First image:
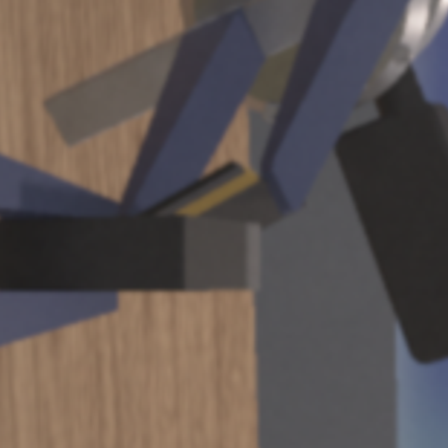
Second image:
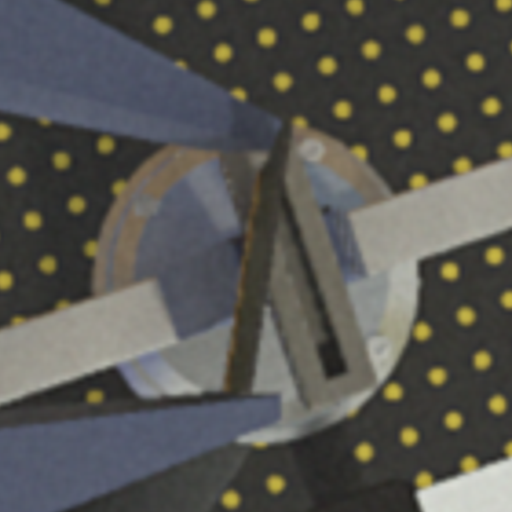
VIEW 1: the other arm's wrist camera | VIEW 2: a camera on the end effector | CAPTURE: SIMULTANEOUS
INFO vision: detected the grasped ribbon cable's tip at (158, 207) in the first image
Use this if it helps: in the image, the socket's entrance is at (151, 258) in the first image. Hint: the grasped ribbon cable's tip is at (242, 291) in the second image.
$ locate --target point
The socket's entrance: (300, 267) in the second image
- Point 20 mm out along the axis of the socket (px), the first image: (210, 261)
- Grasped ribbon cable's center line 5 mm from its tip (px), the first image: (171, 212)
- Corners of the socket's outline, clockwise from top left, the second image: (252, 164), (274, 156), (347, 371), (326, 378)
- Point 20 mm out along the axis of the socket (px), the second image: (311, 262)
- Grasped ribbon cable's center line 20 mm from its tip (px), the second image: (255, 271)
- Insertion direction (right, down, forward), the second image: [-0.12, 0.04, 0.99]
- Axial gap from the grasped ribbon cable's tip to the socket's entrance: 1 mm
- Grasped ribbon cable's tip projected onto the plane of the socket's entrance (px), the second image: (242, 292)
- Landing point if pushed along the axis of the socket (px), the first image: (154, 206)

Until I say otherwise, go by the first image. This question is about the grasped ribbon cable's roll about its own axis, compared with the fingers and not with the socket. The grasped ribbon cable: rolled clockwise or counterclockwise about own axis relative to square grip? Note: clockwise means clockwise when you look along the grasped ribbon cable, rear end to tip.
Clockwise

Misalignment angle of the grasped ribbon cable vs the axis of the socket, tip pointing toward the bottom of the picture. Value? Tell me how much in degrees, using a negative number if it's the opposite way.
-4

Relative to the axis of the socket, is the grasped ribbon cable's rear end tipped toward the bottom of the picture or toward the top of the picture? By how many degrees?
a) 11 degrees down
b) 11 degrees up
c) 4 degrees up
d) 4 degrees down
d

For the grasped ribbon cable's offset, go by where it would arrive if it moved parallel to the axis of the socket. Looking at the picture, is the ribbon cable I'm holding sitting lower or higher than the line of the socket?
higher

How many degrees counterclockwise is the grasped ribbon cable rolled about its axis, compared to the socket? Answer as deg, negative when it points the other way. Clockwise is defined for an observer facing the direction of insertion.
-28

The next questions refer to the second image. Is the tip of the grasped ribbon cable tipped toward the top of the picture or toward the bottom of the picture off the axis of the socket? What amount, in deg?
5 degrees down

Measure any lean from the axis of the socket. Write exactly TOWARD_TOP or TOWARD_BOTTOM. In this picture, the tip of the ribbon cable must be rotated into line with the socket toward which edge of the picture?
TOWARD_TOP

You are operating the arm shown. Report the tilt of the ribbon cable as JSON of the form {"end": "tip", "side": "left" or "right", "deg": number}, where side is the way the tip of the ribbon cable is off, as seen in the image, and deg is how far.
{"end": "tip", "side": "left", "deg": 3}
